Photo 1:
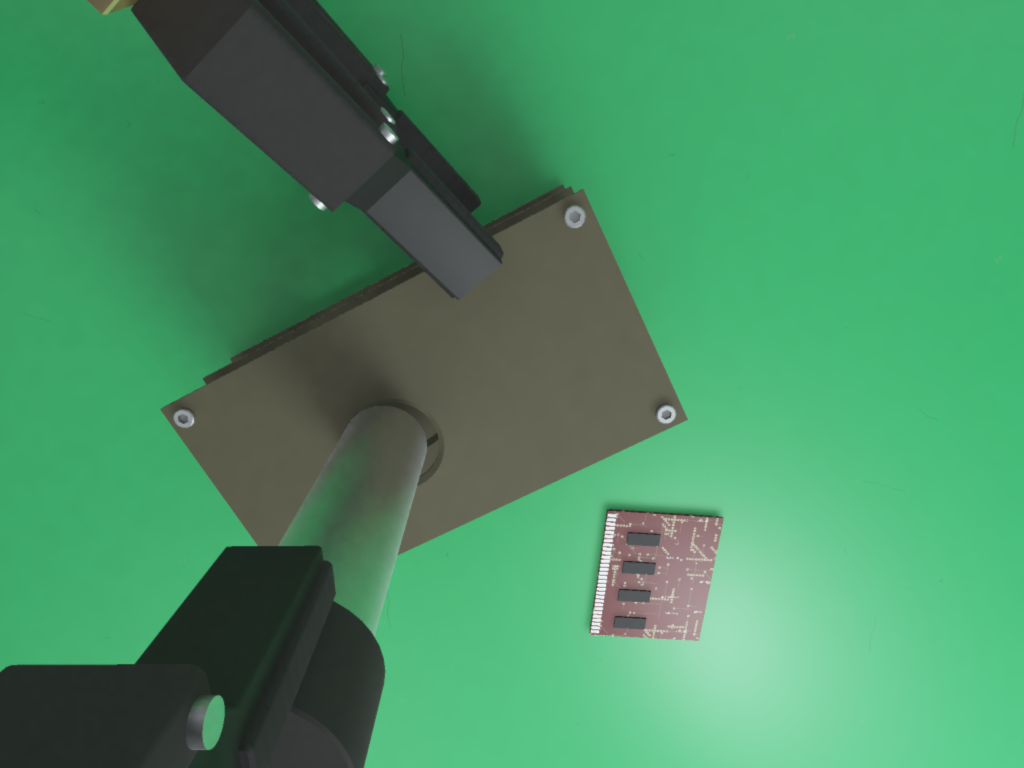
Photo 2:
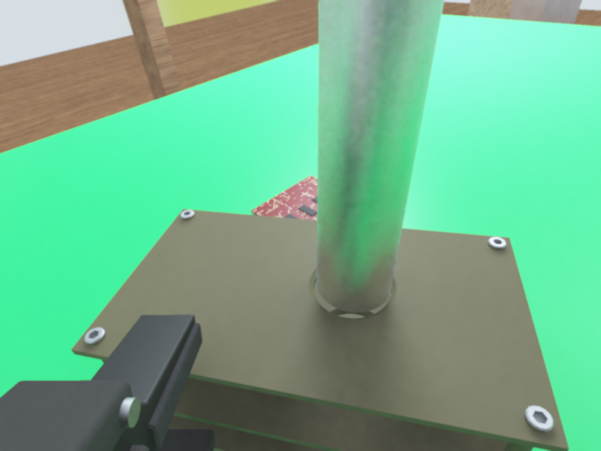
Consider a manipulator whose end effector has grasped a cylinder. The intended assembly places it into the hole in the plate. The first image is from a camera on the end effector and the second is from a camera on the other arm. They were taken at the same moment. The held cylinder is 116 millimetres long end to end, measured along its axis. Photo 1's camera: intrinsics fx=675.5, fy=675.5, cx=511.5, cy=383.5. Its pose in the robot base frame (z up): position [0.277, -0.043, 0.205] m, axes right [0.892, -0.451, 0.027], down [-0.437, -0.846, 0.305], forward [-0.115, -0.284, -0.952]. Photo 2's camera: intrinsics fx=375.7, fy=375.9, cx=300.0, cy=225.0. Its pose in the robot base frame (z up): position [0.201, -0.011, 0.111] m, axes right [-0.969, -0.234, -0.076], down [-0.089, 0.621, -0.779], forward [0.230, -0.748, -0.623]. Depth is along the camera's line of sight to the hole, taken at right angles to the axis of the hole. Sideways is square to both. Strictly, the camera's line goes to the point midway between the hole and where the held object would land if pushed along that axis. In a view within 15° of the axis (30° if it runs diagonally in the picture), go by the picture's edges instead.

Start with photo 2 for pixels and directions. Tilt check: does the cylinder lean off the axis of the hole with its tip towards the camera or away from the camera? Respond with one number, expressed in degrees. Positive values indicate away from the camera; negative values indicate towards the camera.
-1

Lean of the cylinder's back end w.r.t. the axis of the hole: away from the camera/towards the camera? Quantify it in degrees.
away, 1°

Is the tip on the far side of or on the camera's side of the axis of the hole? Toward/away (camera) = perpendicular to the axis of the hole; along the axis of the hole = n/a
camera's side

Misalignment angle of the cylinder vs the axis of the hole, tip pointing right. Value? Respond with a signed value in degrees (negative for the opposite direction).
-3
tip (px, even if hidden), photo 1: (386, 441)
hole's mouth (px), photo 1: (394, 445)
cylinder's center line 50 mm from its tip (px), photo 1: (348, 531)
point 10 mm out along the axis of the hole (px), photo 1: (389, 458)
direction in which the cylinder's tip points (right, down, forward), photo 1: [0.01, -0.35, 0.94]
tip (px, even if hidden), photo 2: (353, 287)
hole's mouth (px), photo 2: (351, 284)
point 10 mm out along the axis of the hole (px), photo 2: (352, 264)
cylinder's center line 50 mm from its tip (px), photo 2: (365, 156)
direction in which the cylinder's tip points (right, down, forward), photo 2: [0.02, 0.79, 0.61]
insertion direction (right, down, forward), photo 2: [0.08, 0.78, 0.62]
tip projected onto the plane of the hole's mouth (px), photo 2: (353, 290)
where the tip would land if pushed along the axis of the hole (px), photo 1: (387, 438)

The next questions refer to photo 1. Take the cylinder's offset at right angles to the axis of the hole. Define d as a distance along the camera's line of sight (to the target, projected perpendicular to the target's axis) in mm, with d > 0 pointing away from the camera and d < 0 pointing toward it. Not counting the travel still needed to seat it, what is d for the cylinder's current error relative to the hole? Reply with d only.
-1

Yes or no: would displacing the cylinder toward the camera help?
No
